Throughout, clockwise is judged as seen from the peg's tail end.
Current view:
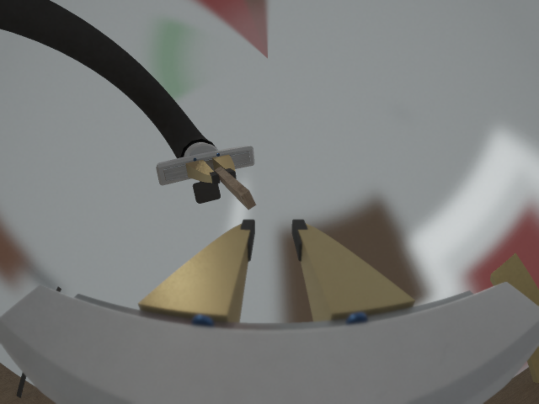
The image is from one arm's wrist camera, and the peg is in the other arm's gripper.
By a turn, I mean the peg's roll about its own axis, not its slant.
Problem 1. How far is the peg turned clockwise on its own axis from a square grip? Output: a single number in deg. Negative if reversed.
+19
